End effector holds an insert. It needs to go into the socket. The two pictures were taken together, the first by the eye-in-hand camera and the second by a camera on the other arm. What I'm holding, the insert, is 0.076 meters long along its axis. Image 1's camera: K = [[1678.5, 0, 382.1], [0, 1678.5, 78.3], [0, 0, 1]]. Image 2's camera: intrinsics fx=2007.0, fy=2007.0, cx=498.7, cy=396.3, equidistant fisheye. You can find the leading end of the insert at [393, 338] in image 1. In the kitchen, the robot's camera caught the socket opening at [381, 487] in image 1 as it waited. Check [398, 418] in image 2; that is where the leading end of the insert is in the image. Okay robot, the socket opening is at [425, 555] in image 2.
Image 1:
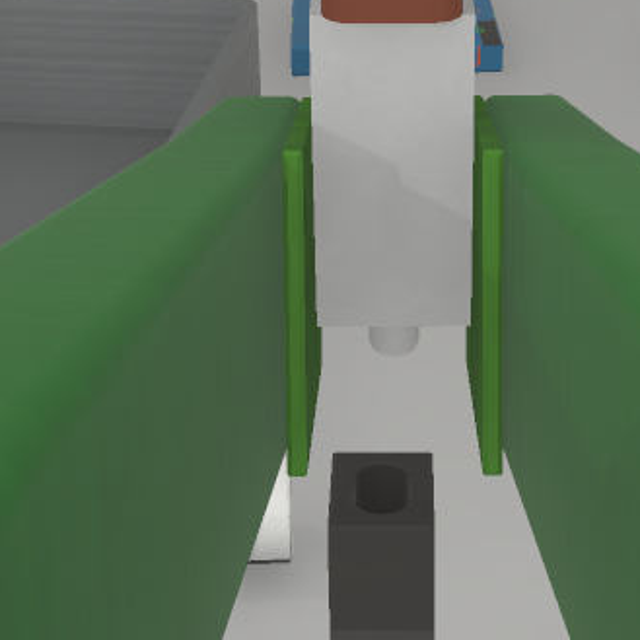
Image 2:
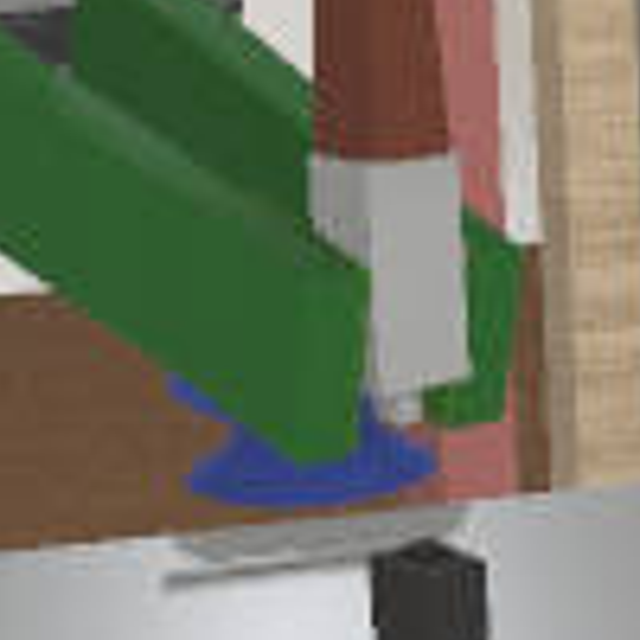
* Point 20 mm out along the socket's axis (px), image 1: [379, 289]
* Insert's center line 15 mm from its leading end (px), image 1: [392, 176]
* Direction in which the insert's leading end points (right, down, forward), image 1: [0.01, 0.92, 0.38]
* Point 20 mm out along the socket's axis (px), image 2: [415, 391]
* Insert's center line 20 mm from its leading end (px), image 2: [388, 248]
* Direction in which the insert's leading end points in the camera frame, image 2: [0.05, 0.96, 0.26]
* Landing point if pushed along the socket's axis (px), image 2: [407, 553]
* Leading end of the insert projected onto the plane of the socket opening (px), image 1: [394, 503]
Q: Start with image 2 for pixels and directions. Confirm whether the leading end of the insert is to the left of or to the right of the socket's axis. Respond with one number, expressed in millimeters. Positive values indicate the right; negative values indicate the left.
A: -2.2
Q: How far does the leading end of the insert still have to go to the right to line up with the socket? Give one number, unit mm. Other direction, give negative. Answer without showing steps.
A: +2.2
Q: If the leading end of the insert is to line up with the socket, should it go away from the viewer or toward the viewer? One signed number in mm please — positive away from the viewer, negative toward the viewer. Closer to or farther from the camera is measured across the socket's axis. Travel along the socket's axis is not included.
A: -1.3
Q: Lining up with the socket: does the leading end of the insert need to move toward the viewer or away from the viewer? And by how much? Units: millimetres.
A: 1.3 mm toward
